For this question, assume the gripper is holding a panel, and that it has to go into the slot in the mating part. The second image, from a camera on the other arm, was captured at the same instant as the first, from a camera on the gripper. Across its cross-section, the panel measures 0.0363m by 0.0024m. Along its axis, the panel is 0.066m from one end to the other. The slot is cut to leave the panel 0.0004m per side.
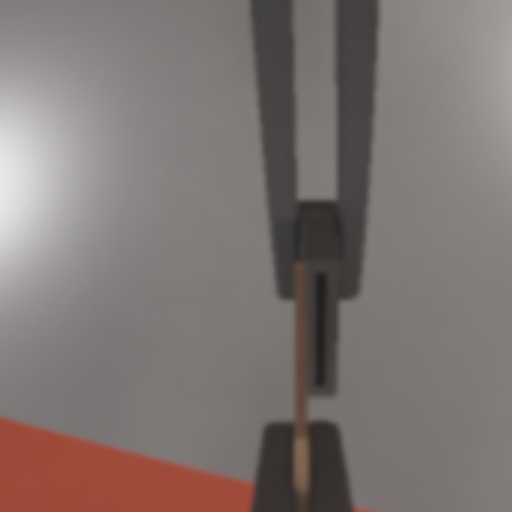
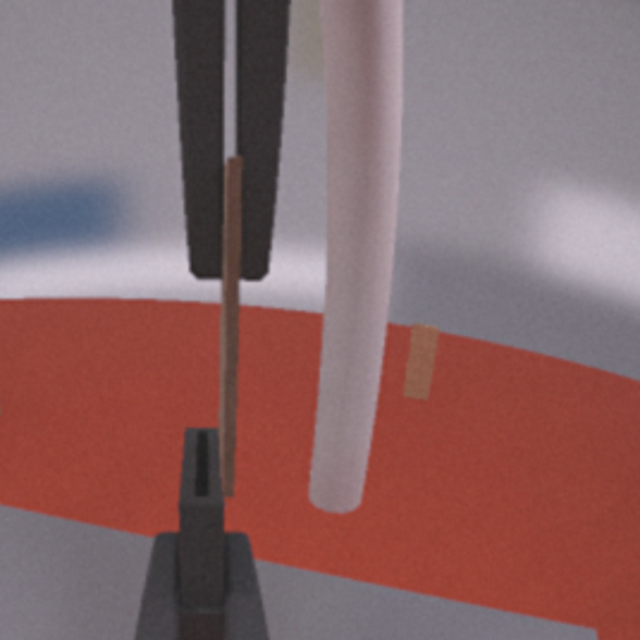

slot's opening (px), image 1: (320, 333)
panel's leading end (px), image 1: (300, 323)
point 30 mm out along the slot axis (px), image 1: (324, 402)
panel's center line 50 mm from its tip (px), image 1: (301, 452)
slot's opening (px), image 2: (202, 460)
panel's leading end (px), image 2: (225, 460)
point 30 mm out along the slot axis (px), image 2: (202, 338)
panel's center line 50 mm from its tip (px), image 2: (229, 241)
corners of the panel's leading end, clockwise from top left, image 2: (218, 431), (227, 431), (234, 498), (222, 498)
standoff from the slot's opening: 2.1 mm
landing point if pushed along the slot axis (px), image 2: (225, 468)
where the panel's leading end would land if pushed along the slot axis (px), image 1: (300, 319)
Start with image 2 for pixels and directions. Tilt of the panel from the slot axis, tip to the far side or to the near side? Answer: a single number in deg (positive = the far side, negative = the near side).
0
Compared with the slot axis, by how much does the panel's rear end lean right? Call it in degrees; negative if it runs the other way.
0
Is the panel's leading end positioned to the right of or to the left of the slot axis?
right
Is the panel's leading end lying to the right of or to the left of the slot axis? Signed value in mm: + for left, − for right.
-5.5
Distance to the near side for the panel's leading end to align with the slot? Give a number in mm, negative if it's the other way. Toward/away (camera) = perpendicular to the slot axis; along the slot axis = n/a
-4.5
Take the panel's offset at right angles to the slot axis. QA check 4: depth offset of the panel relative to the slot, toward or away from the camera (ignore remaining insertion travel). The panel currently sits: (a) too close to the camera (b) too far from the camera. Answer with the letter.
a
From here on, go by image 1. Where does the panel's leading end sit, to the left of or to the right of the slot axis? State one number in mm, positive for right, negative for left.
-5.3
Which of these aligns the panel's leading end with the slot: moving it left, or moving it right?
right
